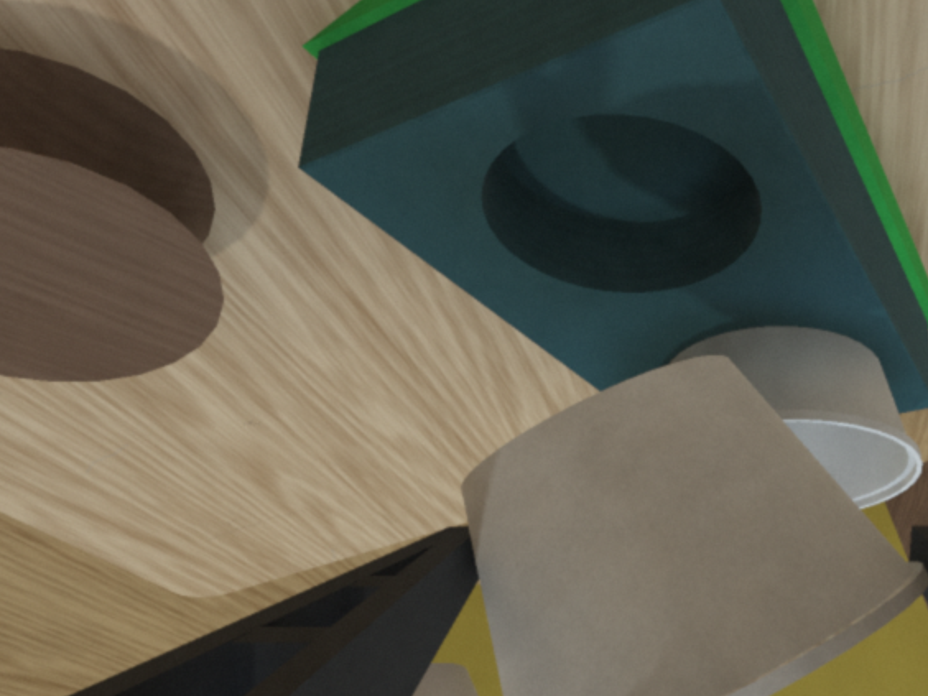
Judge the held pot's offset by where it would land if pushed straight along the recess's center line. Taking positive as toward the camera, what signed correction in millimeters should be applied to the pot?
-5.1 mm

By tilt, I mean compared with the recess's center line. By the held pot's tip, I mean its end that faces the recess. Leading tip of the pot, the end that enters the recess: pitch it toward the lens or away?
Away

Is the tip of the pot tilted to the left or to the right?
The tip is tilted to the left.

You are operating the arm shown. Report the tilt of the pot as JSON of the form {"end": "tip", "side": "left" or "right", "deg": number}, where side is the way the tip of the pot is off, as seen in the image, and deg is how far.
{"end": "tip", "side": "left", "deg": 28}

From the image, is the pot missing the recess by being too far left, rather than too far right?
Yes

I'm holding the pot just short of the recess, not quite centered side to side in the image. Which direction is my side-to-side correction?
Rightward.
